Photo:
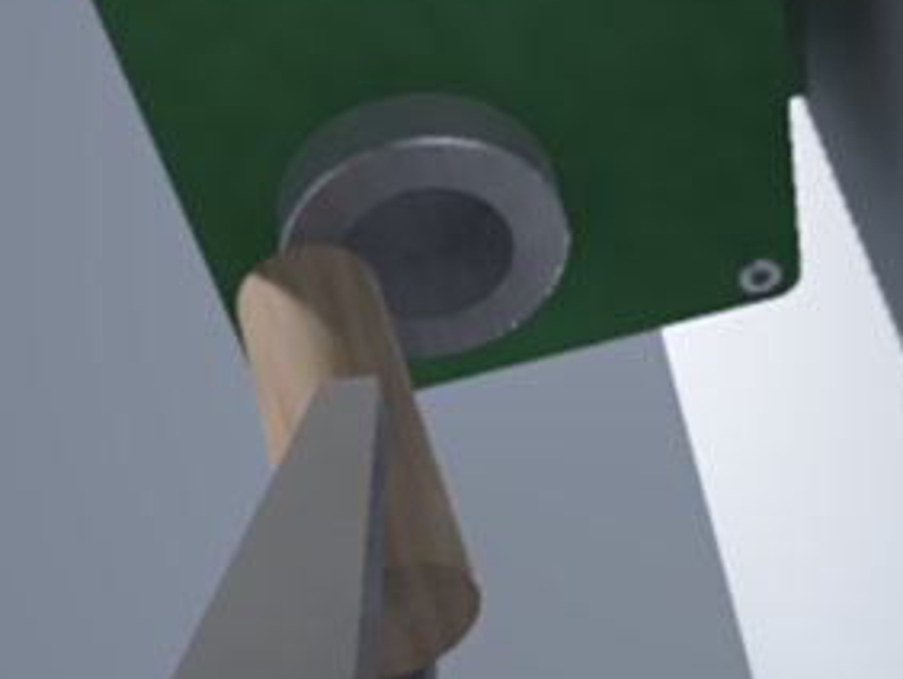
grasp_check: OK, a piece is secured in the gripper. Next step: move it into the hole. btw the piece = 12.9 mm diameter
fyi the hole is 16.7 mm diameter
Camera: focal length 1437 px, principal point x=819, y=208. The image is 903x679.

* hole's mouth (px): x=429, y=255
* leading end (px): x=309, y=299
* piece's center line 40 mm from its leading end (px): x=395, y=614
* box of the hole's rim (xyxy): [340, 187, 514, 320]
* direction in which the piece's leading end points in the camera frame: [-0.42, -0.56, 0.72]
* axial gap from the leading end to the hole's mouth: 0.9 mm
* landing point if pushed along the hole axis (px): x=308, y=293
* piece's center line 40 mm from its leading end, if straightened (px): x=332, y=637
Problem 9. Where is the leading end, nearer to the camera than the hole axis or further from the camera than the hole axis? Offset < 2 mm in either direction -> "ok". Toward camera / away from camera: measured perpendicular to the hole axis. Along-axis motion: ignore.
further
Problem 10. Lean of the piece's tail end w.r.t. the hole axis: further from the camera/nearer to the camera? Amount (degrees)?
nearer, 1°
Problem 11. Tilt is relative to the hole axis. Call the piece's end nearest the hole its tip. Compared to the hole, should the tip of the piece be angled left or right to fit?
Right.
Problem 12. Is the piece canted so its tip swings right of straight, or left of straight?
Left
